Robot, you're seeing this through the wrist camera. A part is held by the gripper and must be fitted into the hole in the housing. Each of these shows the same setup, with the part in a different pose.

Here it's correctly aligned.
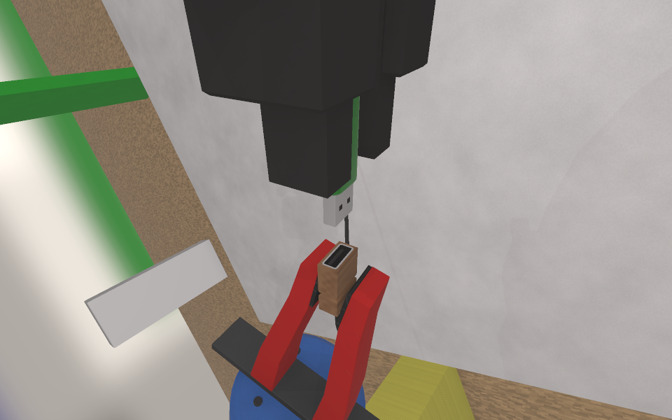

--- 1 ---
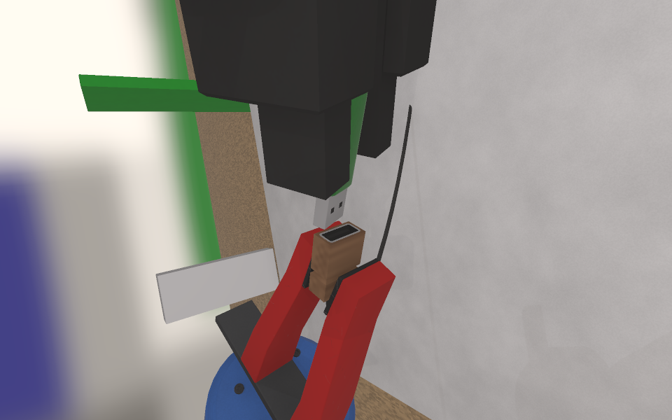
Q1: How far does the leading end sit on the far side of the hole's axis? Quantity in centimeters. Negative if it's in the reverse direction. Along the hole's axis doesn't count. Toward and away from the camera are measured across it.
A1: 0.34

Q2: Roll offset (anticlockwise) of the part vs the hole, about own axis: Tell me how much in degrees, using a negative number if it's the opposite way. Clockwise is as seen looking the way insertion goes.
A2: 18

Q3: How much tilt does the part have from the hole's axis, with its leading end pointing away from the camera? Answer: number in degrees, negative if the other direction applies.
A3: 2
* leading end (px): (328, 220)
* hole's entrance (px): (340, 232)
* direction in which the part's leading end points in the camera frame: [-0.14, 0.87, 0.47]
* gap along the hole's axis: 0.20 cm

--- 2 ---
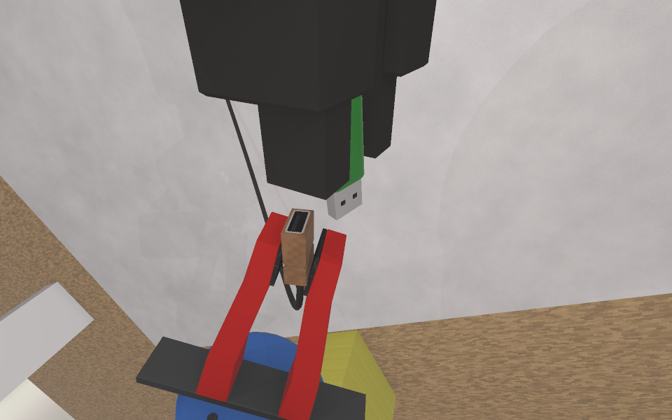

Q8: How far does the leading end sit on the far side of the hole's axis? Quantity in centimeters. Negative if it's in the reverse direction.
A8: 0.30

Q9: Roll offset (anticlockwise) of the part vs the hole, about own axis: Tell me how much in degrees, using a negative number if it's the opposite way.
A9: -42

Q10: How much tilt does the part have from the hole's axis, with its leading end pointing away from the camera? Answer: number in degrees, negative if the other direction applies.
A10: 7
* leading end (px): (345, 209)
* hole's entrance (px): (298, 221)
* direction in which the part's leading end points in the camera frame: [0.08, 0.77, 0.63]
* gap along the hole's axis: 0.29 cm

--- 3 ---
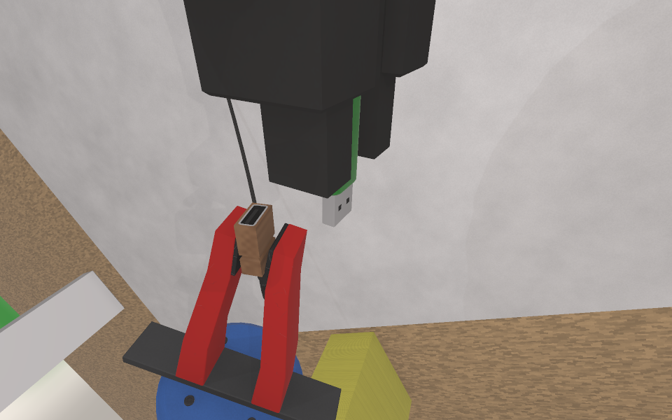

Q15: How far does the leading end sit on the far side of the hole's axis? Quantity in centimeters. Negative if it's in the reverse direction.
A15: -1.12

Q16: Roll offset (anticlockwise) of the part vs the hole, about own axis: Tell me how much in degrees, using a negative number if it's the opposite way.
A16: -19

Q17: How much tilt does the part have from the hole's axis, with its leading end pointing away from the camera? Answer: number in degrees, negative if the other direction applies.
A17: 0
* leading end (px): (337, 216)
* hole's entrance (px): (253, 214)
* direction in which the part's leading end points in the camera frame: [-0.02, 0.85, 0.53]
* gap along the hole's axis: 0.43 cm

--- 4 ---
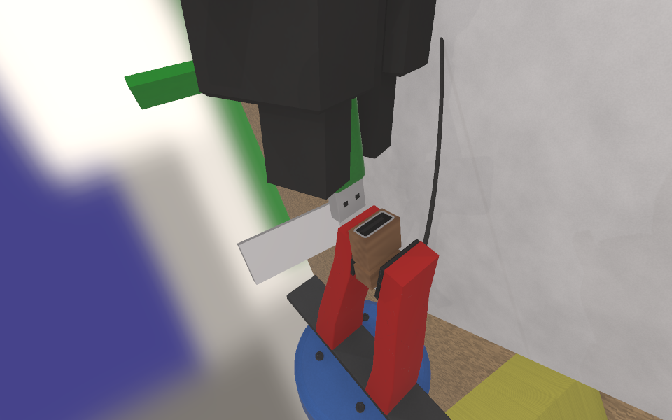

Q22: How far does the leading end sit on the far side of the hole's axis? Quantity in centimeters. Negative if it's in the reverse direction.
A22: 0.76

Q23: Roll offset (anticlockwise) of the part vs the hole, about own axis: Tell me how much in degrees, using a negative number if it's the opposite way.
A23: 2

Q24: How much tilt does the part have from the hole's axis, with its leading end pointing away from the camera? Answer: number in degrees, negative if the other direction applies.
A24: 0
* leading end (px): (349, 211)
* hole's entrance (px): (374, 223)
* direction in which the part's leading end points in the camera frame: [0.15, 0.80, 0.58]
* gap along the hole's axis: 0.05 cm

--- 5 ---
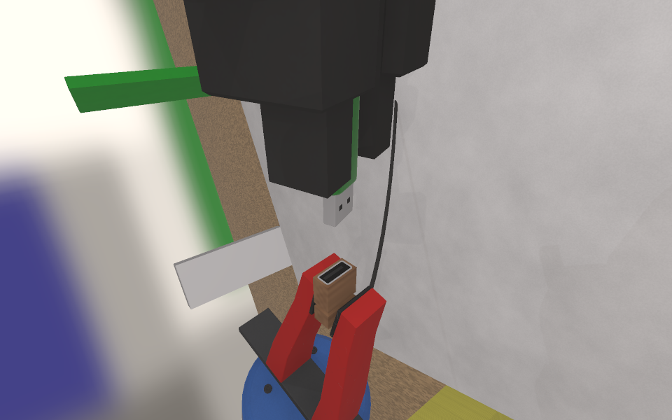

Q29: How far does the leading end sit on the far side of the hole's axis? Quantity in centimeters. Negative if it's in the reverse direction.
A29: -0.11

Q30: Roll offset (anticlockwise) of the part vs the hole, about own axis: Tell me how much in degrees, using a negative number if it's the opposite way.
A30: 15

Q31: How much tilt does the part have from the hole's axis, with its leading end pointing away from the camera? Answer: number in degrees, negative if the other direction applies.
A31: 0
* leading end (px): (338, 216)
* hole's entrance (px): (335, 272)
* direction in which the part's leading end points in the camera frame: [0.00, 0.85, 0.52]
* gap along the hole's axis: 2.55 cm

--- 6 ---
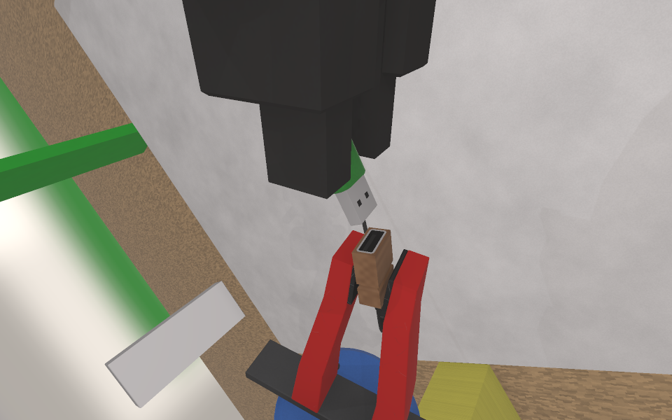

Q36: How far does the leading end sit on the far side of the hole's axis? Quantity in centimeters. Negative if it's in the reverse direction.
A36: 0.06

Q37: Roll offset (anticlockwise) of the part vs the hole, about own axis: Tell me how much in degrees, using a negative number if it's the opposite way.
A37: -4

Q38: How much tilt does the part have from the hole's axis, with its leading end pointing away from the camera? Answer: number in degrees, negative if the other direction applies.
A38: -7
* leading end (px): (364, 215)
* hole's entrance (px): (371, 240)
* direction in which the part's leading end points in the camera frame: [0.42, 0.85, 0.31]
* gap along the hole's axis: 0.95 cm

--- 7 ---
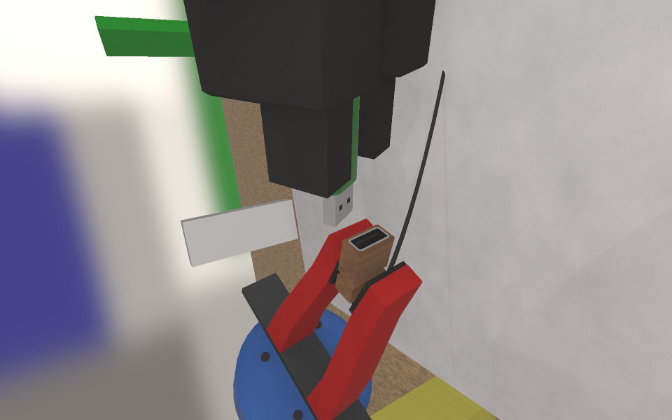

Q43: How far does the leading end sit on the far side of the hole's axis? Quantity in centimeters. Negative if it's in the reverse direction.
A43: 0.67

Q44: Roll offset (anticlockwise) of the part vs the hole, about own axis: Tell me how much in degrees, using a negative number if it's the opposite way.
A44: 21

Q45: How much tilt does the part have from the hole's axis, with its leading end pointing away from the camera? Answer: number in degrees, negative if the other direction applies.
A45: -3
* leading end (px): (338, 216)
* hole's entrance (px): (369, 238)
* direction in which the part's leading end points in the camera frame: [0.00, 0.85, 0.52]
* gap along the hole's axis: 0.13 cm
